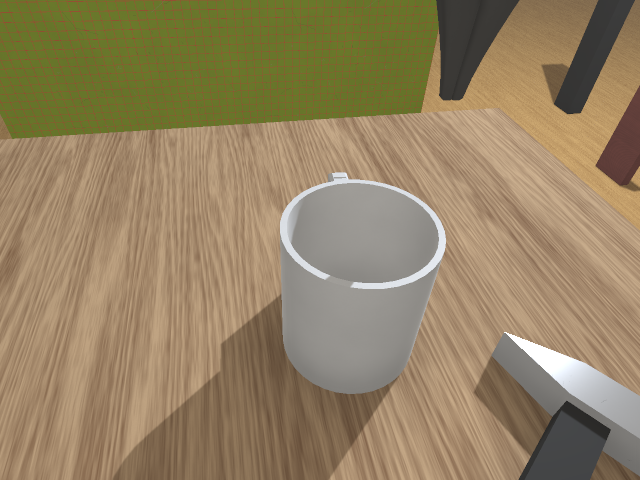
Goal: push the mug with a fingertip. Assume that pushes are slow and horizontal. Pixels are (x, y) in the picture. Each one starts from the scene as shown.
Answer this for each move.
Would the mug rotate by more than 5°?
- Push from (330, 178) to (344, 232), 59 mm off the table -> No.
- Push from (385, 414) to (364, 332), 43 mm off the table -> No.
